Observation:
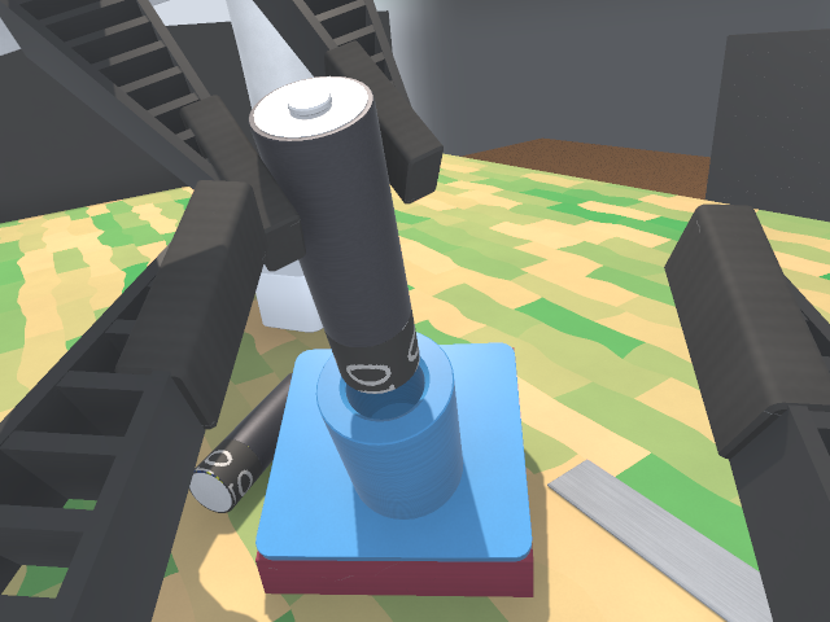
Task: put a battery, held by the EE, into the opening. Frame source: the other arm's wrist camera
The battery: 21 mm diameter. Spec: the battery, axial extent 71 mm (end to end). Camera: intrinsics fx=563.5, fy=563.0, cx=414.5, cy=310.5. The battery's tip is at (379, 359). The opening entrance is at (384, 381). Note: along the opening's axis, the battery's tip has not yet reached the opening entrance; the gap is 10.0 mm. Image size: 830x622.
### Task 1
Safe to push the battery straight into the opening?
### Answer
Yes. It's lined up and straight, so push it straight in.

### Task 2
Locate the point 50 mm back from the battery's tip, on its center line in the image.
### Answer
(337, 203)

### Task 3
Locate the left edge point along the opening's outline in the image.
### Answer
(345, 392)

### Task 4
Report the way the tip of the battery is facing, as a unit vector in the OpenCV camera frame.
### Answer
[0.11, 0.66, 0.74]

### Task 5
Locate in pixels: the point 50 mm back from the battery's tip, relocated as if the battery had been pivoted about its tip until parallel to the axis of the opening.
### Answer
(336, 204)

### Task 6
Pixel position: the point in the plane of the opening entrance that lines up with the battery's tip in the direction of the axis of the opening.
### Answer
(385, 381)

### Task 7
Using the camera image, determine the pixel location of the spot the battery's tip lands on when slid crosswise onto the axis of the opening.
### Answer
(378, 359)
